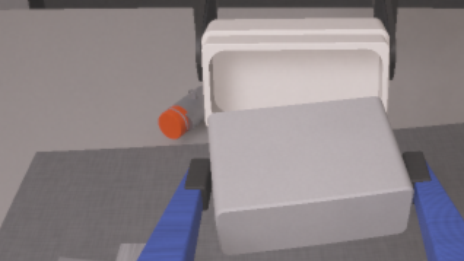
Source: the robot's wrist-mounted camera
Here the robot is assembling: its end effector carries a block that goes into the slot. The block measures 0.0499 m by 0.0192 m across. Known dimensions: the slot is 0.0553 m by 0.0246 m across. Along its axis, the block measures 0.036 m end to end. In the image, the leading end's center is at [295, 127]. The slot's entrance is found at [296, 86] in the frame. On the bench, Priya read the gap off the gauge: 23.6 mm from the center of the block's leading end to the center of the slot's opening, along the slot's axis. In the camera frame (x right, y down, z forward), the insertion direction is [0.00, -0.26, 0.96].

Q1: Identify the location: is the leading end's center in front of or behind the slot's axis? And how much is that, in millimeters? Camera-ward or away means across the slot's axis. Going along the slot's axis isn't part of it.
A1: Behind, 4 mm
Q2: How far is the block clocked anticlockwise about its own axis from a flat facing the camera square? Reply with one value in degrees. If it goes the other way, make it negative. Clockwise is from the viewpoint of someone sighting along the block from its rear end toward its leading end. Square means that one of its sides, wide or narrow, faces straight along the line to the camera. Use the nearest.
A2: -8.2
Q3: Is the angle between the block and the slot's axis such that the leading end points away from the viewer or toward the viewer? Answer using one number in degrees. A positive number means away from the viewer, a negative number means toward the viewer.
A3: -22.1
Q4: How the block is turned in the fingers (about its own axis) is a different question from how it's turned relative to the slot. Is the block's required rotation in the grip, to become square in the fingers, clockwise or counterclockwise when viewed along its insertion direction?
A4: Counterclockwise
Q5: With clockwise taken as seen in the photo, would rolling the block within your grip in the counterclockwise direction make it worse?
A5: No
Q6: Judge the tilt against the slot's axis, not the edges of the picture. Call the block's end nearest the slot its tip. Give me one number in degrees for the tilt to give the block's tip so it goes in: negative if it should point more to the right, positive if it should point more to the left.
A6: -8.3°
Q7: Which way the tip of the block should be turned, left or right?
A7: It should be turned to the right.
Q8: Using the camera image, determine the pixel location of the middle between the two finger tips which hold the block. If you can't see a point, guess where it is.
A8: [307, 166]
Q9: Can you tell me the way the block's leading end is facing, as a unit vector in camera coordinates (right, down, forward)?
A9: [-0.14, -0.60, 0.79]
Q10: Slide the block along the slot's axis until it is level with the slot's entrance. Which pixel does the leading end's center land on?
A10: [295, 100]
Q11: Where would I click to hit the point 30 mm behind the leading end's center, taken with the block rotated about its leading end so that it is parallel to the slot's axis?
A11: [295, 173]
